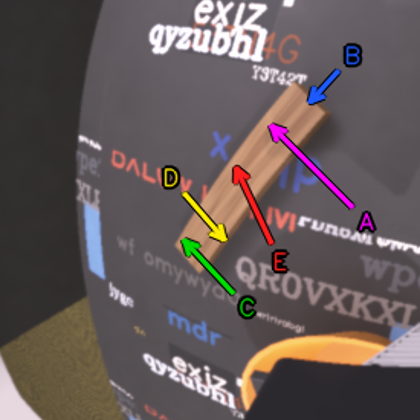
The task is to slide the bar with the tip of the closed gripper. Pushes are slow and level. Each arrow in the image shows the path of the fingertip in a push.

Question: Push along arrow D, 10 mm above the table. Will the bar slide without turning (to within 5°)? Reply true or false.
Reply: false
